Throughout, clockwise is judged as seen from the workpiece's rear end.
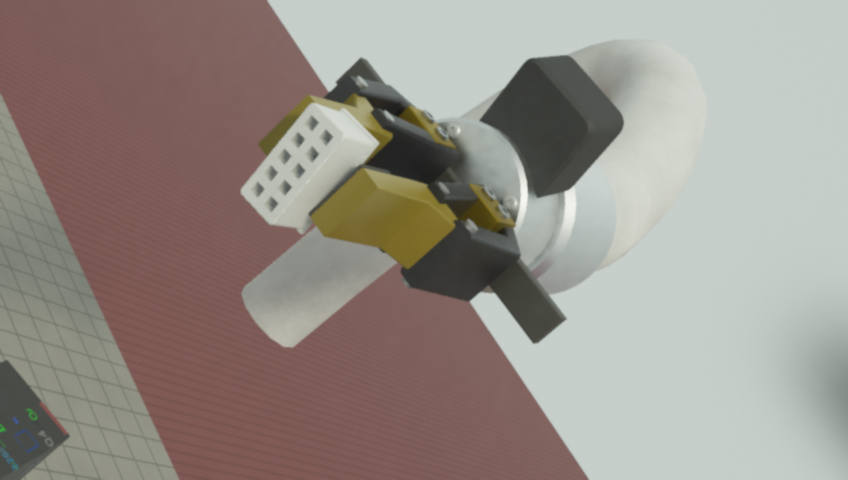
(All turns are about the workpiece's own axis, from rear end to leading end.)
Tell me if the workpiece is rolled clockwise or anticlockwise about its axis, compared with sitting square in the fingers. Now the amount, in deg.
8° clockwise
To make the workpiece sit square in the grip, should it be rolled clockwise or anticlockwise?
anticlockwise
